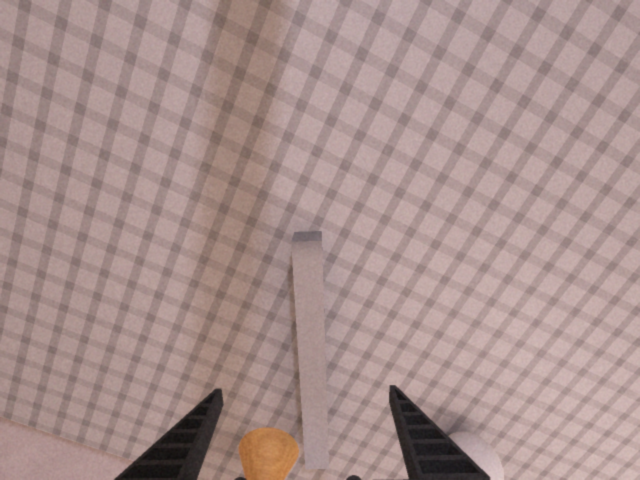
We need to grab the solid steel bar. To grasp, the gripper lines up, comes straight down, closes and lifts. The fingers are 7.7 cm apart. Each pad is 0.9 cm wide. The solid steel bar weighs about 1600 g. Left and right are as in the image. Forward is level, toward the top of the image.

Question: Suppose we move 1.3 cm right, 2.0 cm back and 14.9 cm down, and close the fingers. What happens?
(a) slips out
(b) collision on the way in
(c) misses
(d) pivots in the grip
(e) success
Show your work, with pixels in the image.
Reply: Open fingertips: (286, 291) and (367, 289)
Their height above the table: 0.8 cm
Way in: clear.
The fingers overlap it by 2.4 cm from their tips.
Width at the pads: 2.5 cm
Once gripped, the pads press on it head-on.
Weight: about 1600 g
Center of mass: (312, 358), 7.0 cm horizontally from the middle of where it's gripped
That's more twist than the pads can resist.
Answer: d
